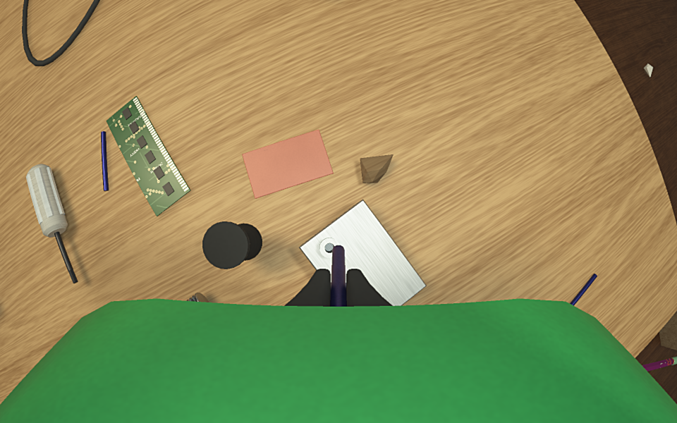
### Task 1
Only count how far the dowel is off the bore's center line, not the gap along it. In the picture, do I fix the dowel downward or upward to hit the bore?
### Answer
Fix it downward in the picture.

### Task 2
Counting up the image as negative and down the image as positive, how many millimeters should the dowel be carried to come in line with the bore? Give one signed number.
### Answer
+3.3 mm

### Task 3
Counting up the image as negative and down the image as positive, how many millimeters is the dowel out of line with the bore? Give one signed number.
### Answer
-3.3 mm

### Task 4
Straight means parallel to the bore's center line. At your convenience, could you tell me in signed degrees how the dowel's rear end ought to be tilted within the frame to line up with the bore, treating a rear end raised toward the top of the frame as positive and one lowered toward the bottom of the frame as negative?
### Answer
+20.2°

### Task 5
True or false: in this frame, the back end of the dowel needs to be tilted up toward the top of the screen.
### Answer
True

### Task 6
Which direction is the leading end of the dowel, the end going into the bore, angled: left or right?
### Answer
right

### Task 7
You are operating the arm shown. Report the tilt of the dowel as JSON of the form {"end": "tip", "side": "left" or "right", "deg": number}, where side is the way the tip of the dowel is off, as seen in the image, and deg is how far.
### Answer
{"end": "tip", "side": "right", "deg": 3.2}

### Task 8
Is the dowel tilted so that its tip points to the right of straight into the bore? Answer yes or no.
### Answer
yes
